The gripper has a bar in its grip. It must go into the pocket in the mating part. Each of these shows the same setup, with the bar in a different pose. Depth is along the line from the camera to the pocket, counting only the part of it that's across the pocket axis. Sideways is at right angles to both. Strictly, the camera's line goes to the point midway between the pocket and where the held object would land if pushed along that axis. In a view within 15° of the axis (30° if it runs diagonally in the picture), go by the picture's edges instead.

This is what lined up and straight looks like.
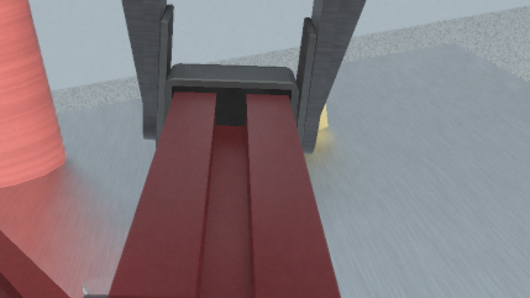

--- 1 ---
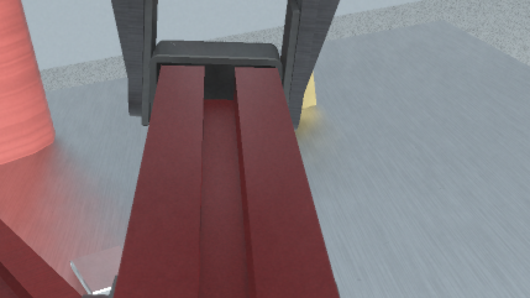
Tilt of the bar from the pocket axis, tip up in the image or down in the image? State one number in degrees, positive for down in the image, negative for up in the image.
-2.5
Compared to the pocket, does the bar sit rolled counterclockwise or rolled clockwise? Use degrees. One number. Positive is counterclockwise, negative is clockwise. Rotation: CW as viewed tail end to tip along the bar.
0.0
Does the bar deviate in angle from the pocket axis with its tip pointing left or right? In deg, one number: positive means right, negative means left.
-1.0
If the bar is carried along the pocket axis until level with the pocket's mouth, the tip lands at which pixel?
(218, 116)

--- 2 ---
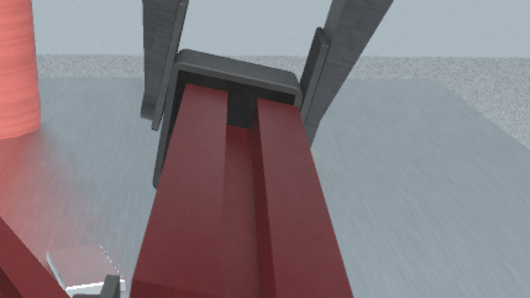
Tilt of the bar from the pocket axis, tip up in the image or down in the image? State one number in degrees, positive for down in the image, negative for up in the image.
0.0
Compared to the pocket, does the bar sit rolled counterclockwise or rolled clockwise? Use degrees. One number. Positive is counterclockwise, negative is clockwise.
0.4
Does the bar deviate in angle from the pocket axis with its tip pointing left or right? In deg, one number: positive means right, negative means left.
0.0
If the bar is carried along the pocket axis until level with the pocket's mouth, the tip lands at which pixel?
(231, 146)

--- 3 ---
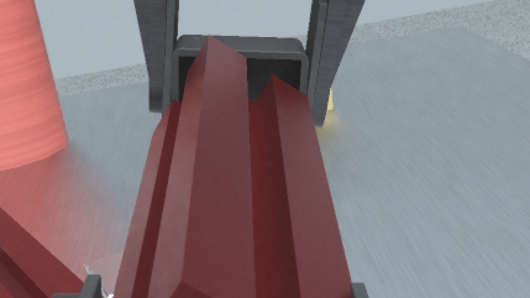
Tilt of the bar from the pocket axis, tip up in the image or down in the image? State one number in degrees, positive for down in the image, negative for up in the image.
-4.6
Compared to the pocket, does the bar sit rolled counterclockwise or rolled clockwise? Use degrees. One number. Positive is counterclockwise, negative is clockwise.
-29.5
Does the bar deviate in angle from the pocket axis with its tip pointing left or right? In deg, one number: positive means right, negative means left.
-0.1
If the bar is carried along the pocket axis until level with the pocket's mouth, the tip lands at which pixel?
(229, 113)

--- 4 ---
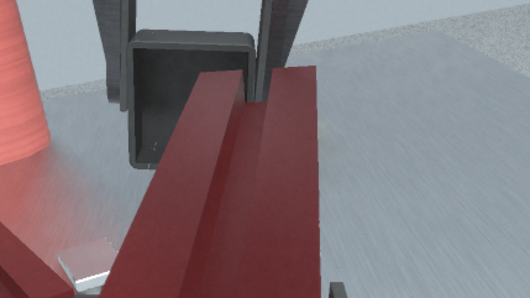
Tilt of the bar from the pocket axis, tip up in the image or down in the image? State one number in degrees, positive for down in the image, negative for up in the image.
-3.6
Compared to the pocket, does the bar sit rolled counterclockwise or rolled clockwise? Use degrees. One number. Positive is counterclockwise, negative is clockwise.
6.0
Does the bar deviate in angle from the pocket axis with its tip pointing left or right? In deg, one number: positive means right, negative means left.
4.3
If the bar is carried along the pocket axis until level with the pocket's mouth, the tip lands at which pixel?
(259, 112)

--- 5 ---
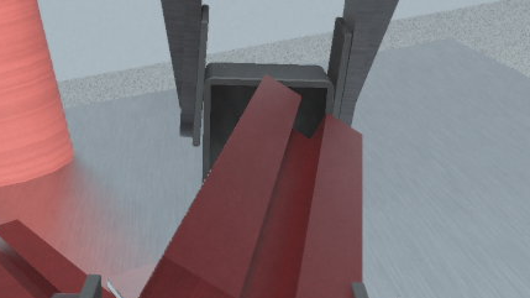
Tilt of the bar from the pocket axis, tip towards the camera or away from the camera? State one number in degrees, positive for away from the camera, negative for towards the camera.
2.7
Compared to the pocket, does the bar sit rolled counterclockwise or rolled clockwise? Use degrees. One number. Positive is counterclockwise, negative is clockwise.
-27.9
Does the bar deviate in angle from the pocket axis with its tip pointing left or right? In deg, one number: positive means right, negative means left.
8.3
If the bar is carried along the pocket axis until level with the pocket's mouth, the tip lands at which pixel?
(281, 142)

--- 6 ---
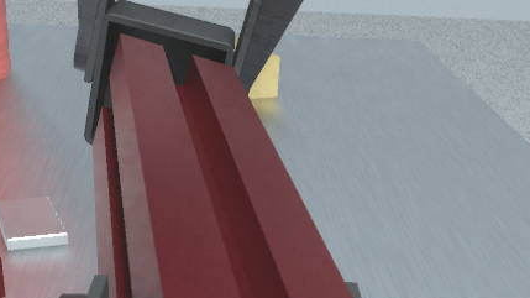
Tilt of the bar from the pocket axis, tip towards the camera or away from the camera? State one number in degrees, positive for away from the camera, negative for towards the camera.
0.0
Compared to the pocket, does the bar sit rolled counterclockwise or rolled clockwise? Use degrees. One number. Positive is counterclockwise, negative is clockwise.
-4.5
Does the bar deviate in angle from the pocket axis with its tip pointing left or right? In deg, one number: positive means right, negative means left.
-10.4
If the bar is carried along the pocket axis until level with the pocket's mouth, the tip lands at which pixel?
(165, 96)
